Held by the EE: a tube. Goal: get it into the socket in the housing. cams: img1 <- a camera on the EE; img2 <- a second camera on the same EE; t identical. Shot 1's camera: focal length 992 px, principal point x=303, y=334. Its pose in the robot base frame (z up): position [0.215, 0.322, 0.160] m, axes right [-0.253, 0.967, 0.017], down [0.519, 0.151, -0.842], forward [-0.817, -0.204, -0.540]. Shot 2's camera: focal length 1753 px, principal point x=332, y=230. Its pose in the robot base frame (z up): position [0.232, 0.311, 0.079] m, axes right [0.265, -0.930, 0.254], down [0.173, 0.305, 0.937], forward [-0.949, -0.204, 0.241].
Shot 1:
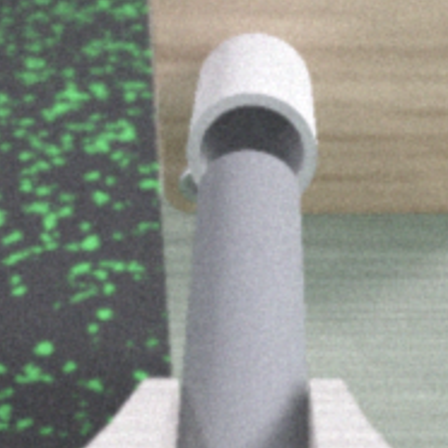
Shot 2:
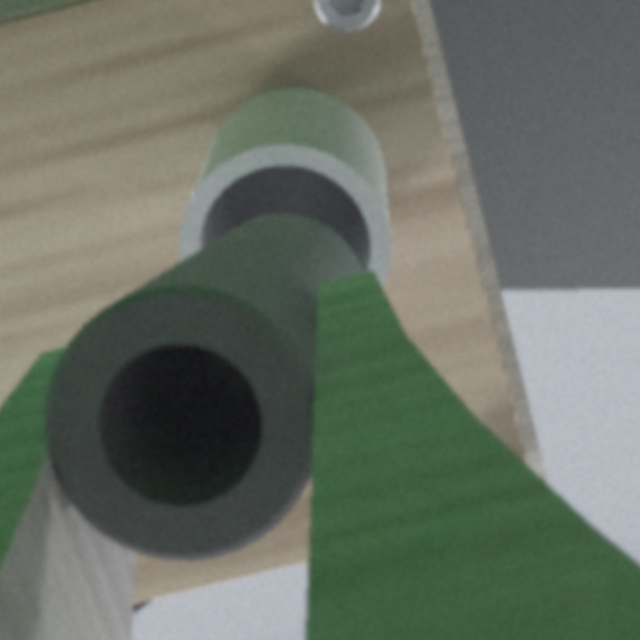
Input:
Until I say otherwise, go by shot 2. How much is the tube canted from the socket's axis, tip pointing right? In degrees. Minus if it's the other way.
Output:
4
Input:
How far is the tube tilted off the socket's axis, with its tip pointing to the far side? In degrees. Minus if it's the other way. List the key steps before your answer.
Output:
If it were straight, the tube would be seen about 17° from end-on
It's seen about 8° from end-on
Its tail end leans 17 - 8 = 9° to the near side, so its tip points to the far side
=> 9
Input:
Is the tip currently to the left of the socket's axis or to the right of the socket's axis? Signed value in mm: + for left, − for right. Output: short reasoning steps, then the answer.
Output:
Tip at x=283, y=296, socket at x=285, y=248
Gap along the axis ≈ 12.0 mm
Pushed straight in, it lands at x=288, y=251
Its miss has a component of 4.1 px right
Scale that way ≈ 12.93 px/mm
Offset = 4.1 / 12.93 = 0.3 mm
=> -0.3
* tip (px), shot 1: x=248, y=193
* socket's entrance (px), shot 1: x=252, y=155
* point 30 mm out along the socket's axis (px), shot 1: x=248, y=271
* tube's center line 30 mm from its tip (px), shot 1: x=244, y=381
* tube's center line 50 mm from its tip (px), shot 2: x=182, y=422
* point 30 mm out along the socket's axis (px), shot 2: x=267, y=378
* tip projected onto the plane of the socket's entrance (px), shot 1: x=250, y=153
